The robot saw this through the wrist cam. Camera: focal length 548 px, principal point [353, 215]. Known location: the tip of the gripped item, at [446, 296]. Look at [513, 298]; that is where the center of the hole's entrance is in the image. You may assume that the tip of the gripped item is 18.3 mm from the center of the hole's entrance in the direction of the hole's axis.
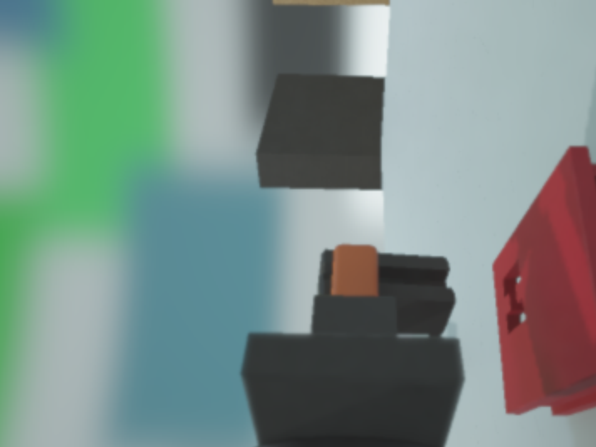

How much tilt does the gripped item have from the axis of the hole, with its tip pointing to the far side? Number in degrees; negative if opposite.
6
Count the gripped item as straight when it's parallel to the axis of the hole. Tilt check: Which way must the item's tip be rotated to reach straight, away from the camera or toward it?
The tip must be rotated 6° toward the camera.
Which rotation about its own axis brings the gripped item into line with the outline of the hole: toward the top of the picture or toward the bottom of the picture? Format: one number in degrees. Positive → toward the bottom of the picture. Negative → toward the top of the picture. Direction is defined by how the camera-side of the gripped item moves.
21
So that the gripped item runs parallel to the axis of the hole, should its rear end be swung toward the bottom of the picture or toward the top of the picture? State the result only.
Down
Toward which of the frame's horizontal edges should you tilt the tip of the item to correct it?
Toward the top edge
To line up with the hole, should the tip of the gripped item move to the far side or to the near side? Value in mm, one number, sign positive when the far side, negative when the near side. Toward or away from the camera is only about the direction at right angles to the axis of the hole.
-0.1
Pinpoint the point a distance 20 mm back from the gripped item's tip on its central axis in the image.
[375, 292]
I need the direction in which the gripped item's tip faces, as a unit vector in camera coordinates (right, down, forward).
[0.99, 0.07, 0.09]
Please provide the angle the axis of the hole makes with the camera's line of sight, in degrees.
74°
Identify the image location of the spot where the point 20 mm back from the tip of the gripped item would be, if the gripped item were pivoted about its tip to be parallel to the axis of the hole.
[374, 294]
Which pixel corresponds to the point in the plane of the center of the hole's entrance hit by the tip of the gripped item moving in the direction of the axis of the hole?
[512, 298]
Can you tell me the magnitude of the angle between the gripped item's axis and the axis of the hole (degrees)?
6°
